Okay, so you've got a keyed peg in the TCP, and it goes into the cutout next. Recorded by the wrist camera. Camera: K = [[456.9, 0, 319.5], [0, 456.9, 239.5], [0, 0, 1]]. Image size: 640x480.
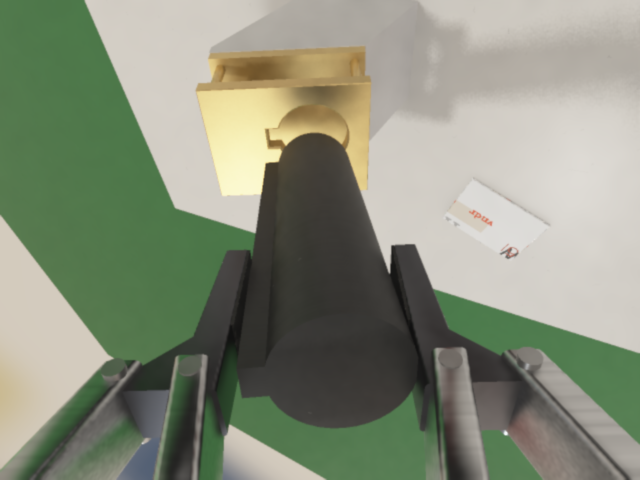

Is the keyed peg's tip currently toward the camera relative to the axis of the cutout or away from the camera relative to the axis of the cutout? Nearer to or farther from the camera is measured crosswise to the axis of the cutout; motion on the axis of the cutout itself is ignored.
Toward
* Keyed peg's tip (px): [314, 168]
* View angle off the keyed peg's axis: 20 degrees
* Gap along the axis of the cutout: 27 mm
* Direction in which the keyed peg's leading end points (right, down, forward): [-0.06, -0.48, 0.87]
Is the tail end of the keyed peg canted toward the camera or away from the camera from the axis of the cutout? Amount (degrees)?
16 degrees toward
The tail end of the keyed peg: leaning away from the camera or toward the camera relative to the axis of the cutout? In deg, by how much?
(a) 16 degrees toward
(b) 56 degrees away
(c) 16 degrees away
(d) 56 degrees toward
a
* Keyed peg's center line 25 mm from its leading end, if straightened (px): [313, 204]
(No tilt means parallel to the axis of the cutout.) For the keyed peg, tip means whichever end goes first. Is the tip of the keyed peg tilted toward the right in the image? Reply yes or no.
no
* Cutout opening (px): [313, 137]
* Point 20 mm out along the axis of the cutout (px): [312, 161]
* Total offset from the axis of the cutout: 1 mm
